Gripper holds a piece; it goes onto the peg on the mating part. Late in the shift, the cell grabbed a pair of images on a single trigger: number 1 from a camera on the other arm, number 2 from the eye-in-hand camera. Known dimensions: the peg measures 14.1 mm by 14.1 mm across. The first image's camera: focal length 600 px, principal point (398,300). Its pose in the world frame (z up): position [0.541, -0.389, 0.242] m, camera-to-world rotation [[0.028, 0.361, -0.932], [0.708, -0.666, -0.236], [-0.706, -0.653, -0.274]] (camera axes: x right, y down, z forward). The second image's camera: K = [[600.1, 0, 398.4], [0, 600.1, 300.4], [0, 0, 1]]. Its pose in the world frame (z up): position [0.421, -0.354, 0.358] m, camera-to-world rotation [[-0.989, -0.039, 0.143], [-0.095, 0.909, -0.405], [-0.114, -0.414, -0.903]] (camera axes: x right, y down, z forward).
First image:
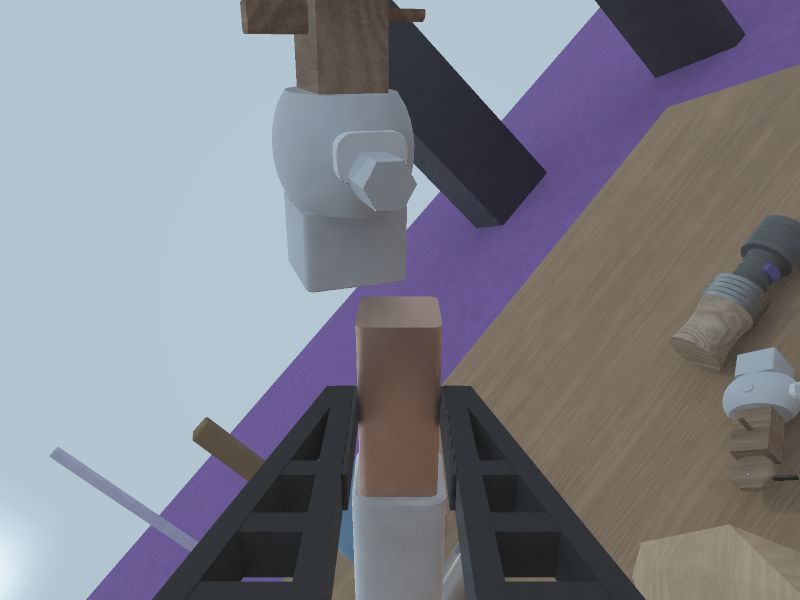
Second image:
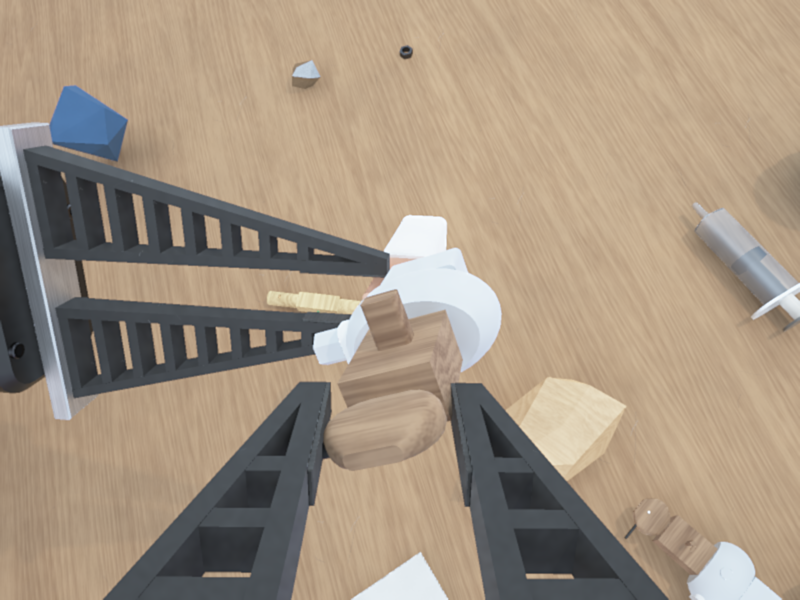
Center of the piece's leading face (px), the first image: (345,270)
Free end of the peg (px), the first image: (398,311)
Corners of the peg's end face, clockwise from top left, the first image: (360,296), (437,296), (442,327), (354,327)
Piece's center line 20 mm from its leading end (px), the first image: (342,163)
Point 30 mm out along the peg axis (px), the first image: (398,129)
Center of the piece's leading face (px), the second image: (435,290)
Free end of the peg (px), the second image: (388,319)
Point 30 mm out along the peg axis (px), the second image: (366,371)
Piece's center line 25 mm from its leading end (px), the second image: (420,330)
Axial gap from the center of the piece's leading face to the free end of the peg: 3.3 mm
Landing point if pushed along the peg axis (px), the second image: (436,286)
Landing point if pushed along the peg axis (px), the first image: (345,286)
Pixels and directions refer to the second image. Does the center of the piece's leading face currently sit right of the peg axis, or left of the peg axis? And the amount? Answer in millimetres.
8.8 mm right
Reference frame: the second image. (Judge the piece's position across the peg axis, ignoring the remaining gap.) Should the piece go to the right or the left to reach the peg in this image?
The left
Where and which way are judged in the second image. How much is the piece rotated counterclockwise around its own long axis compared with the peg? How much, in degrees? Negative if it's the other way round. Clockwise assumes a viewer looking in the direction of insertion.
20
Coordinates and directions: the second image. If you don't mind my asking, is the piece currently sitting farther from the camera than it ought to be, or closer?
closer
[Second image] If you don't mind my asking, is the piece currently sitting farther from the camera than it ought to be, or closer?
closer
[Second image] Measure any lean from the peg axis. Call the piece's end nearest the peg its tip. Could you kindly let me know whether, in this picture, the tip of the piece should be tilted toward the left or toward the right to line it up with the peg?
The tip should be tilted toward the left.
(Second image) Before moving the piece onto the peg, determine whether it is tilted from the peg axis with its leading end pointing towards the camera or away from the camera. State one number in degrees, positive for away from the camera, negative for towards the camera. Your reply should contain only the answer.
-1
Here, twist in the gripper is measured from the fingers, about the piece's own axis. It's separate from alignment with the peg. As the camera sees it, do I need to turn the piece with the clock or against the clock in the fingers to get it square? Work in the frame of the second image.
with
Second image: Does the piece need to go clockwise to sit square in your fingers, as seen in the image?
Yes
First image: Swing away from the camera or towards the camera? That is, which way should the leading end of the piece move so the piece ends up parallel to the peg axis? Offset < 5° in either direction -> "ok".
ok
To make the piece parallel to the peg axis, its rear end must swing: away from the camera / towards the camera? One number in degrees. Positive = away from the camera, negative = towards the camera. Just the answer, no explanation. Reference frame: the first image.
2
